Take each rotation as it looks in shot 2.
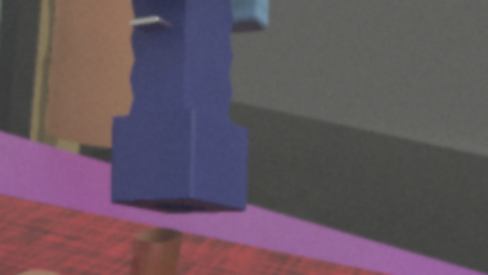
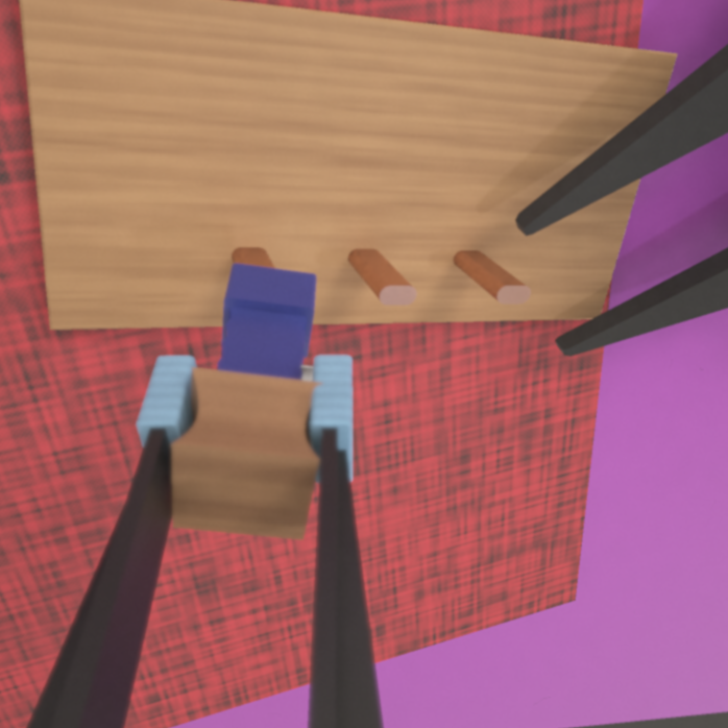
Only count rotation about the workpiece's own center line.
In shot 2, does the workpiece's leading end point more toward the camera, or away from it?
Away
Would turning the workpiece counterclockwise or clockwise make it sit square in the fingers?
Counterclockwise
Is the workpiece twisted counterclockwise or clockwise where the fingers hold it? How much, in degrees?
Clockwise, 9.5 degrees
